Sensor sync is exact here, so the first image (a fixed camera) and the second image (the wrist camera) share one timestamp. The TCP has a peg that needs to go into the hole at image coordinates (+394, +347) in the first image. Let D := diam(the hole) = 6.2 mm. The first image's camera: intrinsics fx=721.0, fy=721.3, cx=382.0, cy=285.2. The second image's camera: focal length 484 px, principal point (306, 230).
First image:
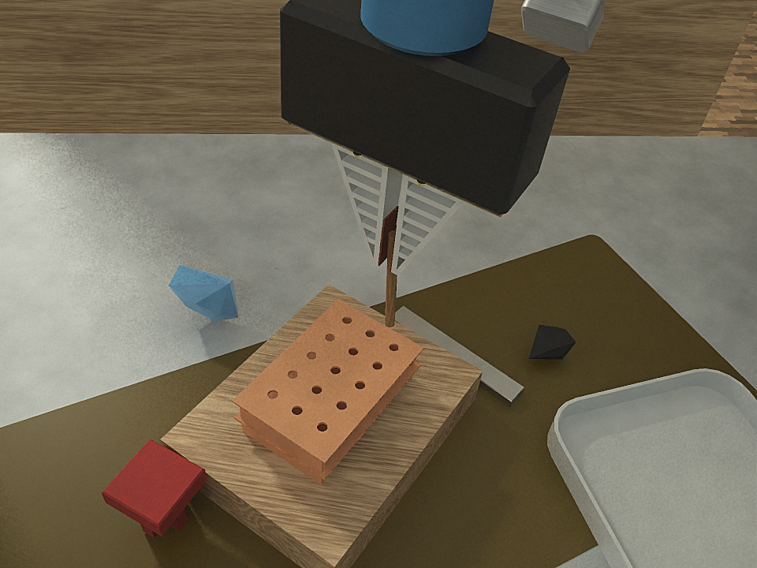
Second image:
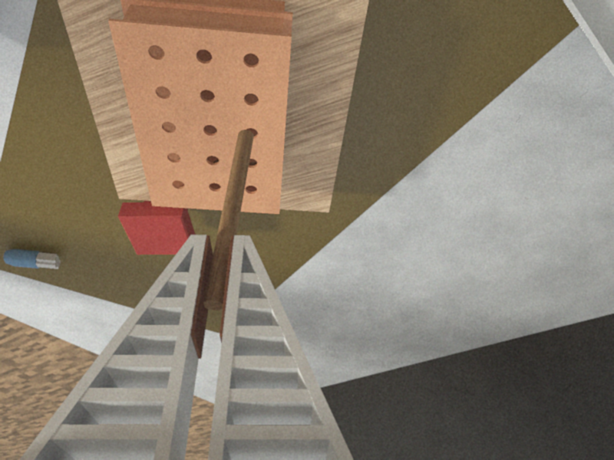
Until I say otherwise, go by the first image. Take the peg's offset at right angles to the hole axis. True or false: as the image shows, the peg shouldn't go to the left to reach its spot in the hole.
True
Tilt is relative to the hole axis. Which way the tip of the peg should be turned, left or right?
It should be turned to the left.
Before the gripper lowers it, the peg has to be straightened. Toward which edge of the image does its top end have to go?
Right
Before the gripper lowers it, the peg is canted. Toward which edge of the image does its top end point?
Left
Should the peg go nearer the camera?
No
